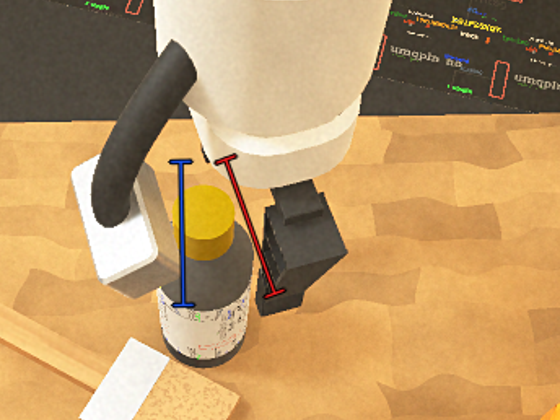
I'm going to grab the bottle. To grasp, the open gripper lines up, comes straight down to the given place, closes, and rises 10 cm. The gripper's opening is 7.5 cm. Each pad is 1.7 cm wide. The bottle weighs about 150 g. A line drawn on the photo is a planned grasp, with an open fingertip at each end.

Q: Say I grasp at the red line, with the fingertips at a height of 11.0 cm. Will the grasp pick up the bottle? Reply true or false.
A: false
